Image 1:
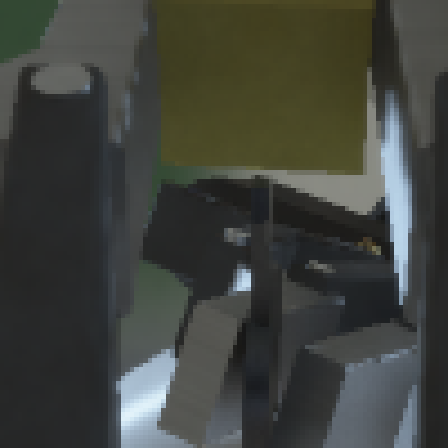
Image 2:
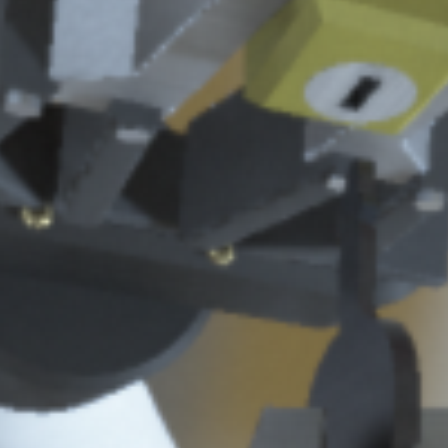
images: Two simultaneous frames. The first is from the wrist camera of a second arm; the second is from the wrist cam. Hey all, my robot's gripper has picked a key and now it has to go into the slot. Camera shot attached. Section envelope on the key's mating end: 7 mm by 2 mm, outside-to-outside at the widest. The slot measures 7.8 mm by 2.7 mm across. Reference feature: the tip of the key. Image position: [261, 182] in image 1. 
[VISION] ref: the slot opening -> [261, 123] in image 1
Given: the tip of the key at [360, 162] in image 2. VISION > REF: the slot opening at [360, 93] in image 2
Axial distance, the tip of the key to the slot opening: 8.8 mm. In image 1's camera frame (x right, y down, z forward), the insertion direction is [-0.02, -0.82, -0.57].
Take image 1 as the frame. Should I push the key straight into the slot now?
Yes. It's lined up and straight, so push it straight in.

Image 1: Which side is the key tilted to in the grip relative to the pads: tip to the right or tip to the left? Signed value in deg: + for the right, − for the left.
0

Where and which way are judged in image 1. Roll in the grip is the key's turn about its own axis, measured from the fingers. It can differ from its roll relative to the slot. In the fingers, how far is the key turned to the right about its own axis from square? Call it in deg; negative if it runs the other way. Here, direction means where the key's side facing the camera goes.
24
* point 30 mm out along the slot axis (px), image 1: [263, 308]
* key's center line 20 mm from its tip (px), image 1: [262, 301]
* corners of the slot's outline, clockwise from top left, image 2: [363, 74], [384, 79], [357, 111], [336, 107]
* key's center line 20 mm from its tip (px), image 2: [358, 326]
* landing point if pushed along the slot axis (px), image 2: [361, 93]
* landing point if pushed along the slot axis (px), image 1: [260, 123]
